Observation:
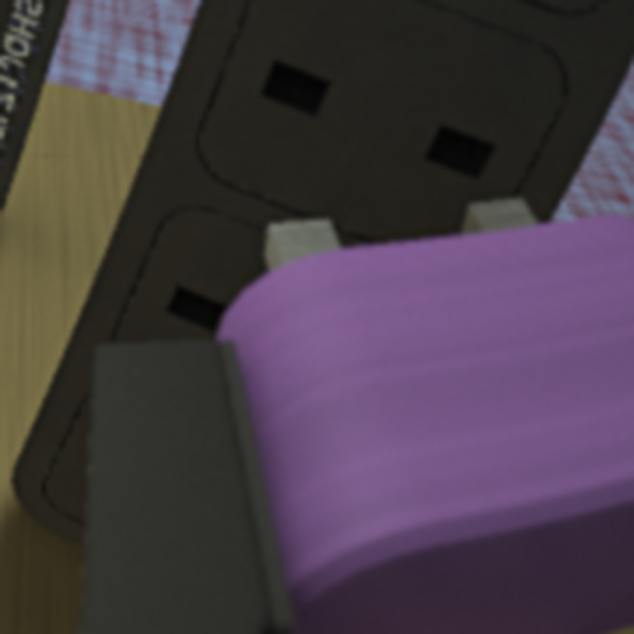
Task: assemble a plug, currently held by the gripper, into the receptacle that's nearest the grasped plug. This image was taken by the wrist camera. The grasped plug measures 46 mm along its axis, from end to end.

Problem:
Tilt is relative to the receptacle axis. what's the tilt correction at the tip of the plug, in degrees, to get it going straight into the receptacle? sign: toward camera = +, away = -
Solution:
-8°

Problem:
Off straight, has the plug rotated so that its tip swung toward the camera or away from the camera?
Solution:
Toward the camera

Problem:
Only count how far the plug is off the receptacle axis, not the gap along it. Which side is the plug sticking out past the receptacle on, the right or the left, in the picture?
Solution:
right

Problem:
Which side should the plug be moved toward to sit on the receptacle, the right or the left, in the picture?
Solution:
left

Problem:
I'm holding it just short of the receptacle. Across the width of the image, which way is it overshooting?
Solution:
To the right.

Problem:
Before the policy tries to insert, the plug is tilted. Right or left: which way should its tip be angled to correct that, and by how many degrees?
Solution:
Right, 23 degrees

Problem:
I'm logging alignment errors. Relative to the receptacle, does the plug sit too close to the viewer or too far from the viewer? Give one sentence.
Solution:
It sits too far from the viewer.

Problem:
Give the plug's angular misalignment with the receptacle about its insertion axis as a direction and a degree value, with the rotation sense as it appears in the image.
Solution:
anticlockwise 15 deg

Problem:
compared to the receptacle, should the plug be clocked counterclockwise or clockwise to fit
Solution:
clockwise
